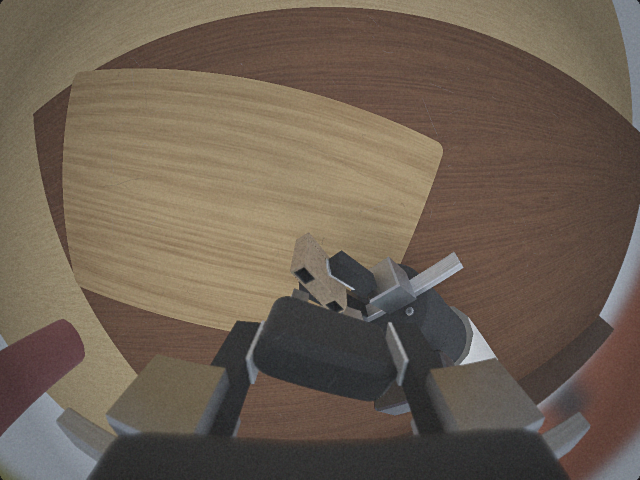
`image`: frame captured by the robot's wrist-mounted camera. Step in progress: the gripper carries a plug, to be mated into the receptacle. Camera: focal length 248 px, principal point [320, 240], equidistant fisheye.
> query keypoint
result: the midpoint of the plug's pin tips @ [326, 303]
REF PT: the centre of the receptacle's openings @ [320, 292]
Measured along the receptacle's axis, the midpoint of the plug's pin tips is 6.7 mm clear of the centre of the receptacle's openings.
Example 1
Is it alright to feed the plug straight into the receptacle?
No. Swing the plug's tail end 19.7° away from the viewer, pivoting on its leading end. Twist it 34.7° clockwise, as seen from its tail end. Move the plug 2.4 mm to the left. Then guide it straight in.
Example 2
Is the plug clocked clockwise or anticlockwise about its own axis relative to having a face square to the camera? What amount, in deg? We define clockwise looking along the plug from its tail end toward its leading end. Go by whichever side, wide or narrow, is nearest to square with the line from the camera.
clockwise, 22.2°
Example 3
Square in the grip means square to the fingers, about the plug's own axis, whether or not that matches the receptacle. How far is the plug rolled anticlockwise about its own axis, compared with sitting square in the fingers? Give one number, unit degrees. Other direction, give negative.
-20.3
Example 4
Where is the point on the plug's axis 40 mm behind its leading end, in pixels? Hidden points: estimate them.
[327, 373]
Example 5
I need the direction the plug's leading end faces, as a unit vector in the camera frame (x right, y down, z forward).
[0.02, -0.22, 0.98]
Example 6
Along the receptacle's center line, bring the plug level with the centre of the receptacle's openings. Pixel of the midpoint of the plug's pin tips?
[326, 292]
